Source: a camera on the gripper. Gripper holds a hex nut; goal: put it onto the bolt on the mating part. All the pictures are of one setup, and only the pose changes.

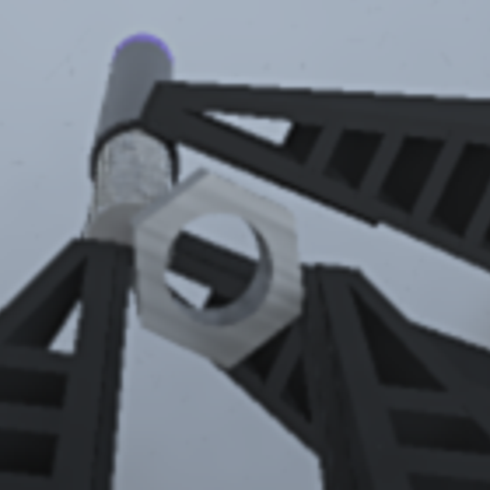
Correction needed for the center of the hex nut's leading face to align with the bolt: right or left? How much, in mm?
left, 8.4 mm
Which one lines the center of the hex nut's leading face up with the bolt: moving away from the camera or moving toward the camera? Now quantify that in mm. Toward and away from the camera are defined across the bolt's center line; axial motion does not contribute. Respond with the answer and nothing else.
toward, 1.0 mm
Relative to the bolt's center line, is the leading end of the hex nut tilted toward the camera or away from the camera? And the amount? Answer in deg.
away, 9 deg
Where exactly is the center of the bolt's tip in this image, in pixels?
(128, 245)

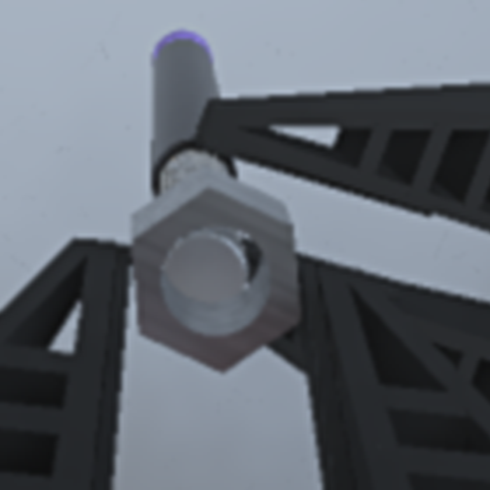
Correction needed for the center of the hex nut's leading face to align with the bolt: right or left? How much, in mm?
left, 1.0 mm
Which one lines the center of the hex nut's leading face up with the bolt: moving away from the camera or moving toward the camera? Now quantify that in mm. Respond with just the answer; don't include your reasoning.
away, 5.6 mm
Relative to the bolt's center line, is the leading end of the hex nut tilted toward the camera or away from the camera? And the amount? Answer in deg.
away, 1 deg
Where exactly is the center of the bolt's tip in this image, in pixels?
(204, 276)

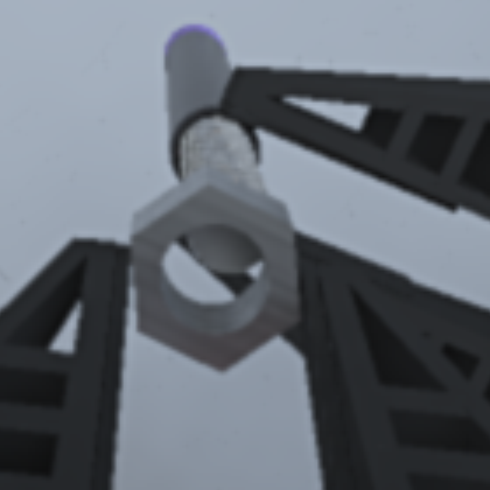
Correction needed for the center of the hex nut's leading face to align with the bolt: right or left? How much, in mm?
right, 2.4 mm
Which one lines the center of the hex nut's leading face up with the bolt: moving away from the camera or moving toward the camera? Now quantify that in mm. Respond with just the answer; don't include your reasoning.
toward, 1.8 mm
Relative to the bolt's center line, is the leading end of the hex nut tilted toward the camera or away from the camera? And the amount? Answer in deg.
away, 1 deg
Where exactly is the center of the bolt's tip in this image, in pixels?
(231, 228)

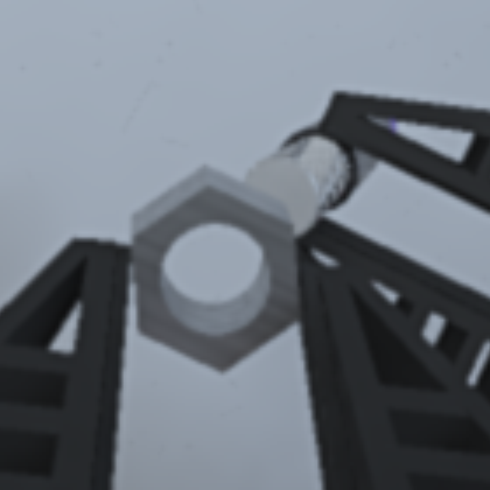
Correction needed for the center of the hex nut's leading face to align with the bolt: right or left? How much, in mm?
right, 4.0 mm
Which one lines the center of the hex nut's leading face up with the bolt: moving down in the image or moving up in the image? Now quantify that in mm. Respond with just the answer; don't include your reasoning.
up, 3.3 mm
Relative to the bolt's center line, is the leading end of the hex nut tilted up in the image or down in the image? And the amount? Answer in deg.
up, 8 deg
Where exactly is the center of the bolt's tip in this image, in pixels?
(279, 197)

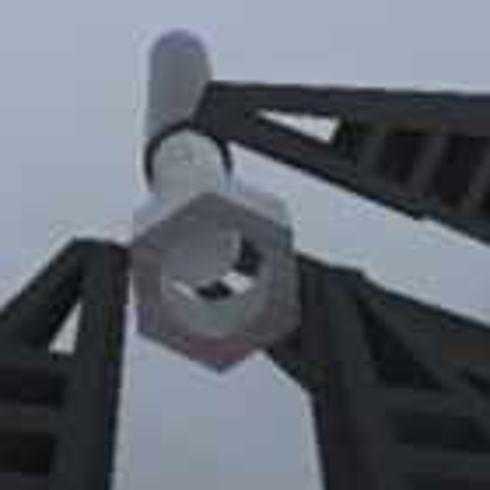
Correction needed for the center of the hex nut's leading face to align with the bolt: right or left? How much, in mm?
left, 1.7 mm
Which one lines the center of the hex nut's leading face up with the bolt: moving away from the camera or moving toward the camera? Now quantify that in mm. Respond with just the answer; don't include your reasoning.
away, 1.2 mm
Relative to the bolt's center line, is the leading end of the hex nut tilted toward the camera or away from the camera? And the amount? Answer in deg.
toward, 3 deg
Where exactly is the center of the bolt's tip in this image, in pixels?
(195, 245)

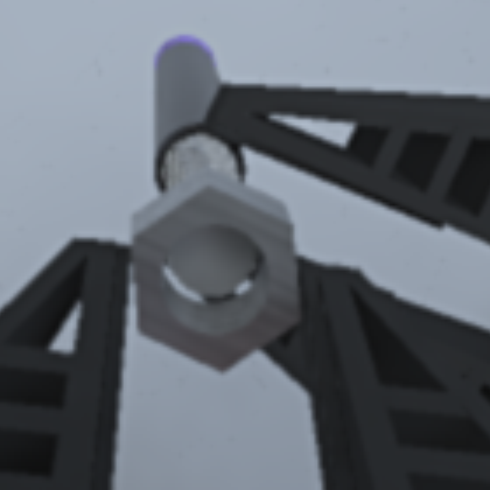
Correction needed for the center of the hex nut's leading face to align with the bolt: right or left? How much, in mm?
0.0 mm
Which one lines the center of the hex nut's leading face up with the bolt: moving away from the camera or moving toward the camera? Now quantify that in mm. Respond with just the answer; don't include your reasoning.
0.0 mm
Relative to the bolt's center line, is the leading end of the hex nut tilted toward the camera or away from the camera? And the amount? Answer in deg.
0 deg
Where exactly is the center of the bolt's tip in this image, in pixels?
(211, 251)

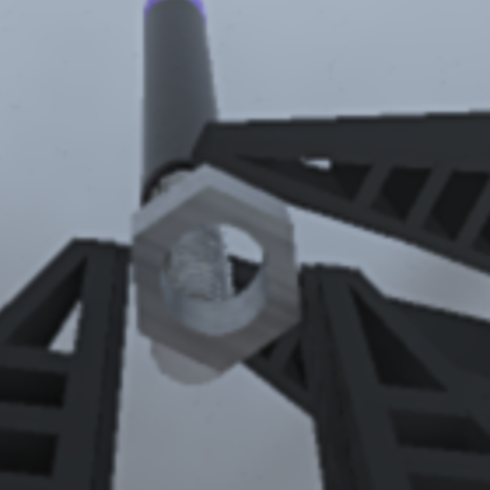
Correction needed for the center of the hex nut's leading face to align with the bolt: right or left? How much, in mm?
left, 2.6 mm
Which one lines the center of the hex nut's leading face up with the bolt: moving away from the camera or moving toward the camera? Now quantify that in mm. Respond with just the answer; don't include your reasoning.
away, 12.3 mm
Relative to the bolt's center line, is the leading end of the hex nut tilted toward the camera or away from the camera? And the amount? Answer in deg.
away, 10 deg
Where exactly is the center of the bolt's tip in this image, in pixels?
(194, 346)

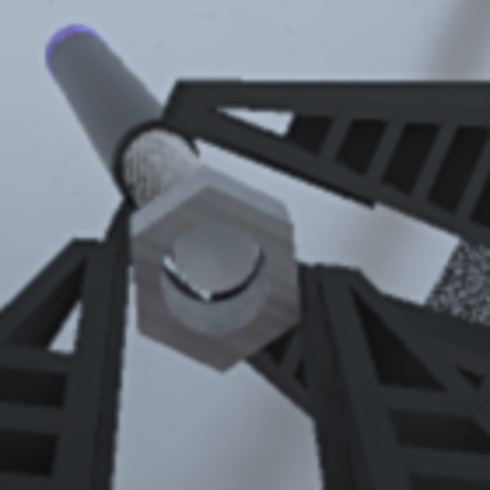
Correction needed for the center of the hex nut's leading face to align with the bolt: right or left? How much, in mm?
right, 1.7 mm
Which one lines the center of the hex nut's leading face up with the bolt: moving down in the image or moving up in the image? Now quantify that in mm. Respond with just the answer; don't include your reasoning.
down, 1.2 mm
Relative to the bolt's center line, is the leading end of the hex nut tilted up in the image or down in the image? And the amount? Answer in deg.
down, 1 deg
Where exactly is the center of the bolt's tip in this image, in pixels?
(217, 249)
